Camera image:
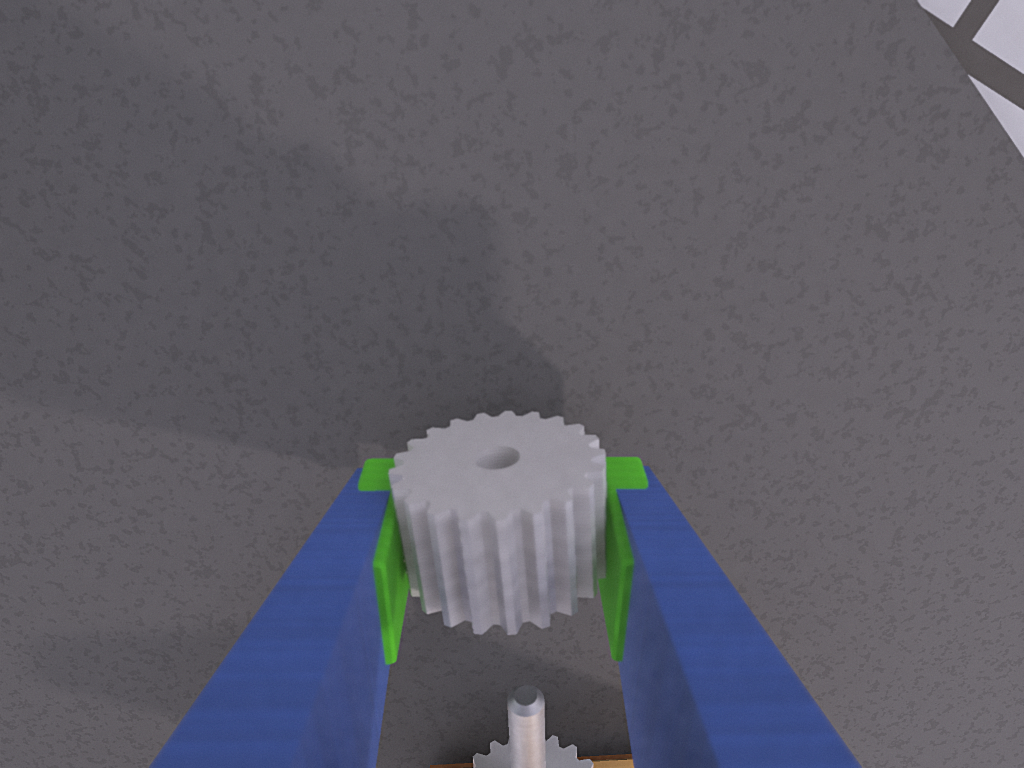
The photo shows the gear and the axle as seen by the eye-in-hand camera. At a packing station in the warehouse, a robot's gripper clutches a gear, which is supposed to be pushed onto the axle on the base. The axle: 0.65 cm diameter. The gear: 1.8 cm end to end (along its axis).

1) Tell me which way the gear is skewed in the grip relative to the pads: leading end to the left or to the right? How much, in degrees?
right, 5 degrees
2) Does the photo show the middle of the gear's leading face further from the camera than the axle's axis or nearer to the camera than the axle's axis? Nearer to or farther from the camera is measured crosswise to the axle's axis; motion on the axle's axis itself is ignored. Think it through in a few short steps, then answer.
Leading end at (507, 560), axle at (525, 695)
Gap along the axis ≈ 29.6 mm
Pushed straight on, it lands at (514, 691)
Its miss has a component of 4.3 px further from the camera
Scale that way ≈ 4.91 px/mm
Offset = 4.3 / 4.91 = 0.9 mm
So: further
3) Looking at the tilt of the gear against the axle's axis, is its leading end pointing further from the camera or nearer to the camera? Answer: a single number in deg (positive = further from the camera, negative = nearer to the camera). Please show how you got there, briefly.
If it were straight, the gear would be seen about 49° from end-on
It's seen about 52° from end-on
Its rear end leans 52 - 49 = 3° further from the camera, so its leading end points nearer to the camera
So: -3
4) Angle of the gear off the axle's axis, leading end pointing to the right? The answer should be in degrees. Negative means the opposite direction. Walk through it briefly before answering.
Leading end at (507, 560)
10 mm back along its center line: (501, 506)
If it were straight, that would be at (504, 507)
The difference has a component of 2.7 px to the left
At about 6.65 px/mm, that's 2.7 / 6.65 = 0.4 mm
Its rear end leans asin(0.4 / 10) = 2° that way, so its leading end points to the right
So: 2
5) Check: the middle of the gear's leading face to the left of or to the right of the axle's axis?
left
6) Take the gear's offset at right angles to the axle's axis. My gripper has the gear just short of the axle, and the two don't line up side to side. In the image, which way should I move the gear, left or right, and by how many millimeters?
Right, 2.0 mm
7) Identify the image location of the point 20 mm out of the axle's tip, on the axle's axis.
(522, 609)
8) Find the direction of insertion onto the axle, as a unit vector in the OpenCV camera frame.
[0.04, 0.90, 0.43]
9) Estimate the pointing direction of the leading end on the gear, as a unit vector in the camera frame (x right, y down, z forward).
[0.08, 0.92, 0.39]
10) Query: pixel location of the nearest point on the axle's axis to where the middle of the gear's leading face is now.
(520, 563)
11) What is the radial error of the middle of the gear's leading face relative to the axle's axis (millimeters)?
2.2 mm
